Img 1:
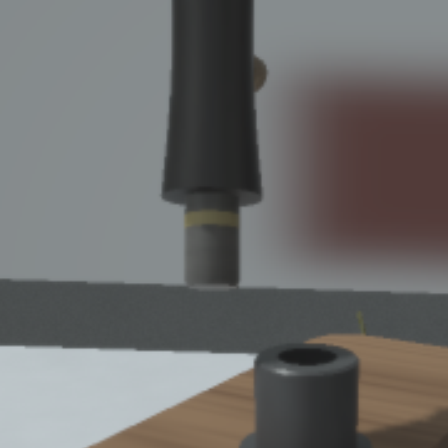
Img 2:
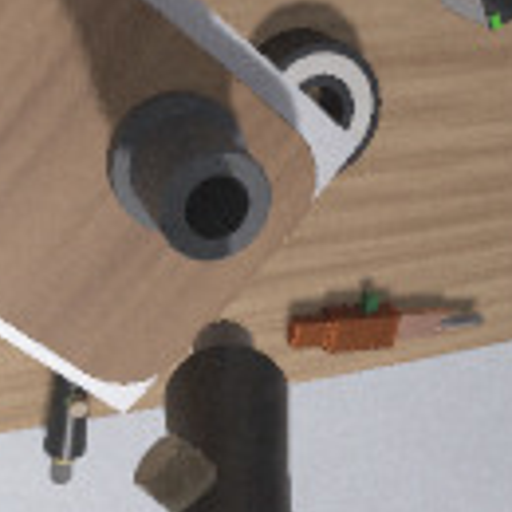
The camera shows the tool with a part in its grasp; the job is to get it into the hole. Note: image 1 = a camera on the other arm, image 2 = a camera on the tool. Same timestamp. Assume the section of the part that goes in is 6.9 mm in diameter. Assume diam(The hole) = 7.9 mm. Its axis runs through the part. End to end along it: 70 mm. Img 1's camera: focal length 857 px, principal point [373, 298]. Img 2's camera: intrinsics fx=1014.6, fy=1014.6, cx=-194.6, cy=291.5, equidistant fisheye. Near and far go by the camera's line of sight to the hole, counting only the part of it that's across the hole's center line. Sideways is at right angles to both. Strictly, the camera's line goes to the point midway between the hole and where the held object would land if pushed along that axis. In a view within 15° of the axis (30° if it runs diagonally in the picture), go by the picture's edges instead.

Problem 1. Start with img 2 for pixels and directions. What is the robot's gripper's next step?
Swing the part's tail end 13° to the right and 13° further from the camera, pivoting on its tip. Move the part 8.6 mm to the right and 8.5 mm nearer to the camera. Then guide it straight in.
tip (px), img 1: [212, 287]
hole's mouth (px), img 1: [307, 356]
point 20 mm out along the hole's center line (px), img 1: [309, 203]
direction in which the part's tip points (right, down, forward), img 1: [0.01, 1.00, -0.09]
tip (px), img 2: [223, 345]
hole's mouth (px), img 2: [217, 207]
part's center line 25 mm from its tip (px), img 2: [230, 483]
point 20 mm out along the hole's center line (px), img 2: [289, 292]
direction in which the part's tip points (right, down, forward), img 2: [0.32, -0.43, 0.84]
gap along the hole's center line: 9.2 mm
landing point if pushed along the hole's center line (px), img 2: [196, 304]
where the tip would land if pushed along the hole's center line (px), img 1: [213, 357]
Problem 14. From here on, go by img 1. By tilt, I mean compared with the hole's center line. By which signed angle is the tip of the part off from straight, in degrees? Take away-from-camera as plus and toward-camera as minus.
-18°
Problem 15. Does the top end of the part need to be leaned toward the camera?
Yes
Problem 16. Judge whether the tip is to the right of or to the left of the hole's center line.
left
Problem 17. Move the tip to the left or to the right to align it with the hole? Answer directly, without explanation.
right
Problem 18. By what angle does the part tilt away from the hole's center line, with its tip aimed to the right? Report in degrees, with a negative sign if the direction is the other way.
0
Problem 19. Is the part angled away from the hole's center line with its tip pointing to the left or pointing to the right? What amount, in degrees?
0°
